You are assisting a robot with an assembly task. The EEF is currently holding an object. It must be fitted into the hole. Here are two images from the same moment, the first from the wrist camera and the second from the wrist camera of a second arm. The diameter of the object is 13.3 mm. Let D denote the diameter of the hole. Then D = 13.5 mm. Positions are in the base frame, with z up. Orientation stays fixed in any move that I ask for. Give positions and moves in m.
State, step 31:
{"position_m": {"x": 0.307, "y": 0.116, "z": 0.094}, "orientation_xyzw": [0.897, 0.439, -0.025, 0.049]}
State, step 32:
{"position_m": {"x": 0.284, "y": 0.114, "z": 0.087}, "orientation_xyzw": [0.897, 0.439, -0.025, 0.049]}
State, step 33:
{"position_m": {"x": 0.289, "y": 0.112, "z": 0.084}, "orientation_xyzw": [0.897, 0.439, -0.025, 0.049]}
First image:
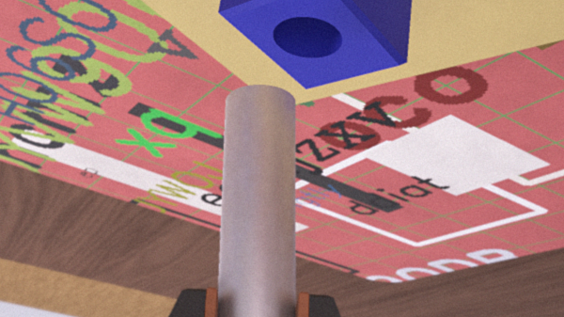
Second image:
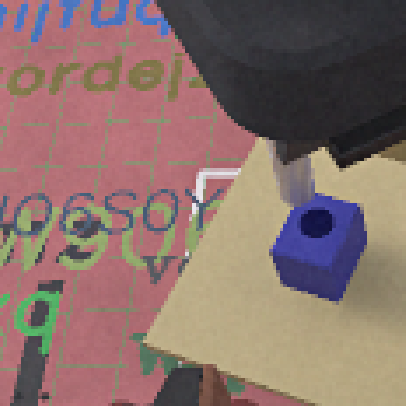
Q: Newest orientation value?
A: [0.897, 0.439, -0.025, 0.049]

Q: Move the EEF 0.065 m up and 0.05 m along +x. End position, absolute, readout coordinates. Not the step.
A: {"x": 0.339, "y": 0.112, "z": 0.149}
